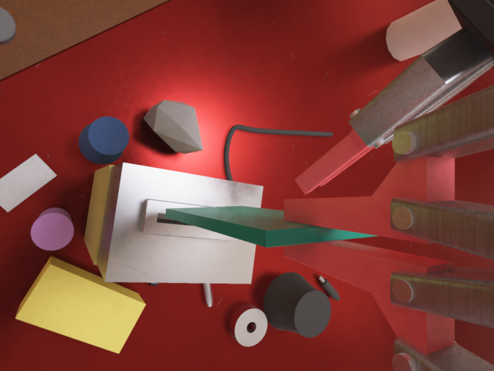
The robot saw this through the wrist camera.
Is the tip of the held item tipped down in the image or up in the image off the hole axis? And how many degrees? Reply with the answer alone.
0°

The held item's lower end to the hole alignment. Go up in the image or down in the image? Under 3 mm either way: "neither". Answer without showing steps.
down

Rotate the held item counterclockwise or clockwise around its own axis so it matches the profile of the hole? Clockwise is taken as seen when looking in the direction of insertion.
clockwise
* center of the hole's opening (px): (196, 221)
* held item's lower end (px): (206, 211)
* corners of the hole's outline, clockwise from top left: (158, 212), (231, 220), (230, 229), (156, 222)
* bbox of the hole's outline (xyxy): [156, 212, 231, 229]
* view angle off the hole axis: 21°
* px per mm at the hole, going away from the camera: 1.7
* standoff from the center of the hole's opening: 0.0136 m
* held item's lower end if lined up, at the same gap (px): (205, 224)
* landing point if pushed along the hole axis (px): (197, 209)
